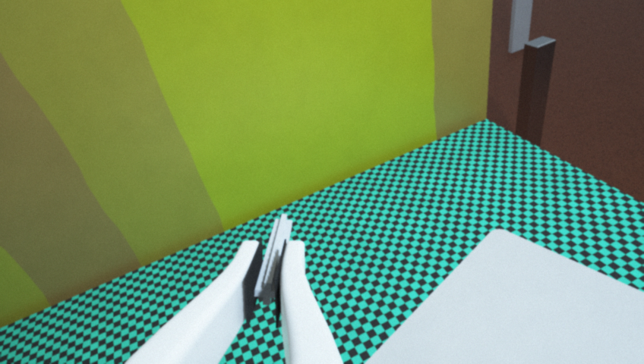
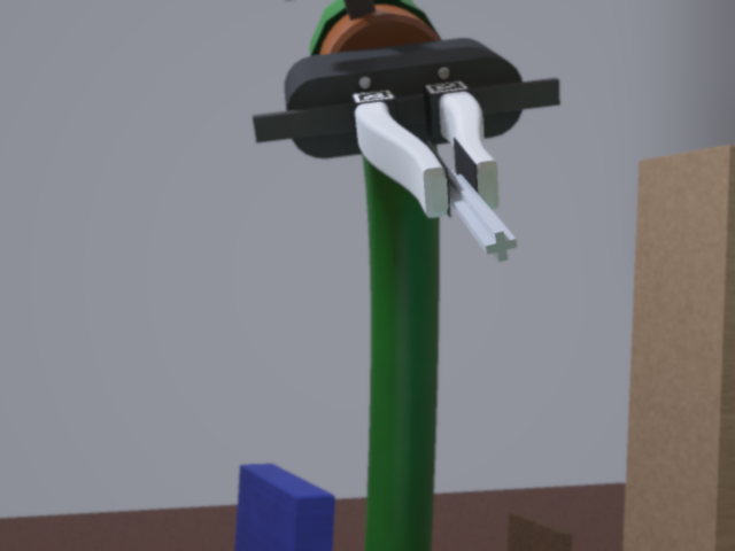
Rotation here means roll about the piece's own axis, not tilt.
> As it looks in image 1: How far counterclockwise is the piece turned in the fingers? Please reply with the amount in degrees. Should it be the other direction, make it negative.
-6
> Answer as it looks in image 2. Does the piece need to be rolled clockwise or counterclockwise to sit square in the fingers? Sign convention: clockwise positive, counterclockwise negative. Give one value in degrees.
+6
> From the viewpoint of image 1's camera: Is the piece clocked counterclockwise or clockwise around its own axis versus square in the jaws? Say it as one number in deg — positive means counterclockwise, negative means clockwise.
-6
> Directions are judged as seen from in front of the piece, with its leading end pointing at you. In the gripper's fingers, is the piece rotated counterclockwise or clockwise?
counterclockwise
